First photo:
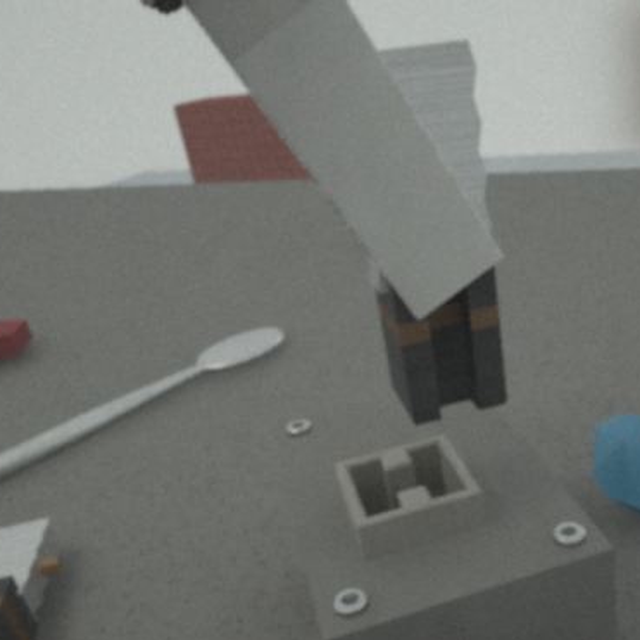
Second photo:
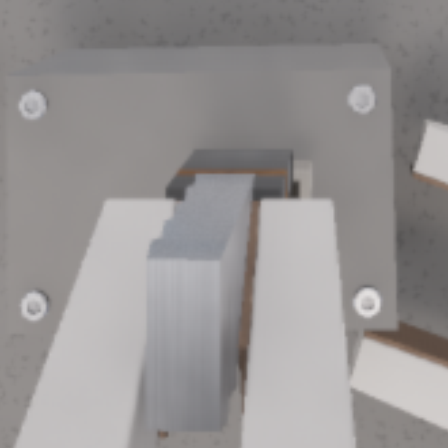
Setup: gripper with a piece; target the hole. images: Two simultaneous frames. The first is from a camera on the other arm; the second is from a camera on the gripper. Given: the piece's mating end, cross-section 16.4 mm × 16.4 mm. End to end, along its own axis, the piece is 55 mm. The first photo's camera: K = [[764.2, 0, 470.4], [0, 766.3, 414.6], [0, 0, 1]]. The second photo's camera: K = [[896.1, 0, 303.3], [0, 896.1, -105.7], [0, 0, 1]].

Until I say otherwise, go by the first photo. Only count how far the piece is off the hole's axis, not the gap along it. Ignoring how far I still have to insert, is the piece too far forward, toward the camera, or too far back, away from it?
It's too far back.
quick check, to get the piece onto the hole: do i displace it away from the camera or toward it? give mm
toward the camera, 2 mm
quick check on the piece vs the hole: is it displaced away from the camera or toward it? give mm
away from the camera, 2 mm
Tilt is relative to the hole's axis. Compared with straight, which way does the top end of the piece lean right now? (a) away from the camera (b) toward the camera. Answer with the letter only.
a
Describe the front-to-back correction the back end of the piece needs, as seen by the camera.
Leaning toward the camera
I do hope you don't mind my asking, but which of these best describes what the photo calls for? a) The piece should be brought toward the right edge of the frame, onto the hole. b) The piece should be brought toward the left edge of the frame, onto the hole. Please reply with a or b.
b
